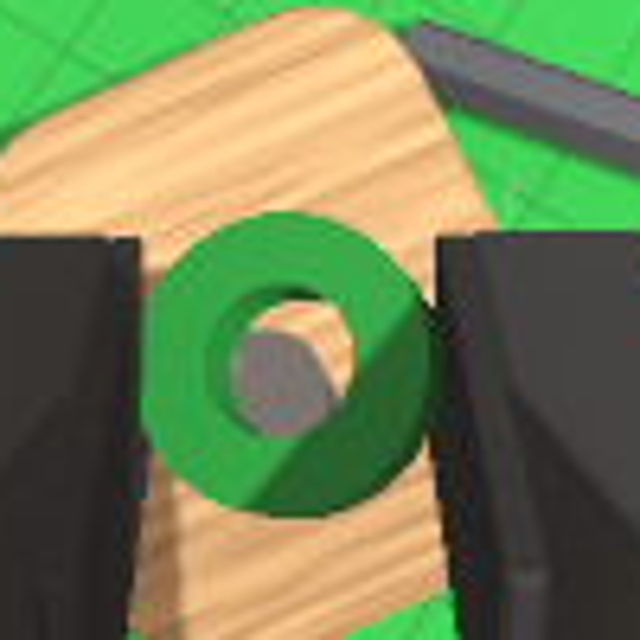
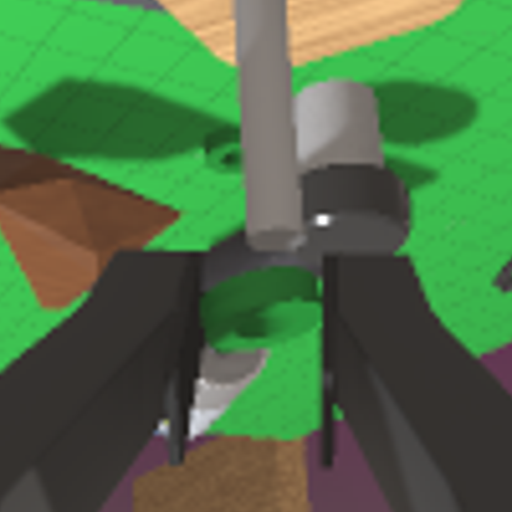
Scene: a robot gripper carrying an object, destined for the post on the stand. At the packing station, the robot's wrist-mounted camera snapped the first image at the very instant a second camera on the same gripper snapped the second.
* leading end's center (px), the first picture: [301, 372]
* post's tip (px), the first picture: [264, 391]
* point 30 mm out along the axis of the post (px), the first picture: [185, 302]
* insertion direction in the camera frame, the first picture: [0.07, 0.25, 0.97]
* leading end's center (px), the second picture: [257, 292]
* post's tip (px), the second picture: [276, 240]
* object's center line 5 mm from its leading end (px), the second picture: [266, 326]
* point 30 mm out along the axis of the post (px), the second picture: [291, 455]
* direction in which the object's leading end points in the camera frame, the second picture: [-0.24, -0.91, 0.35]
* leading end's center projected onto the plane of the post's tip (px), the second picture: [254, 242]
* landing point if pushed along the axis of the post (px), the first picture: [311, 388]
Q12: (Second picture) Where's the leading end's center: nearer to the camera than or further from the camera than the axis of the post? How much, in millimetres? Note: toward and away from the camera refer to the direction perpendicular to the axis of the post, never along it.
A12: 0 mm
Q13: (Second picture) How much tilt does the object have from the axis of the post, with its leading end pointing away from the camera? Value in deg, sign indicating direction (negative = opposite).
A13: 0
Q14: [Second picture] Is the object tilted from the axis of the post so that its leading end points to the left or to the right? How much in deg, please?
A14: 10° left
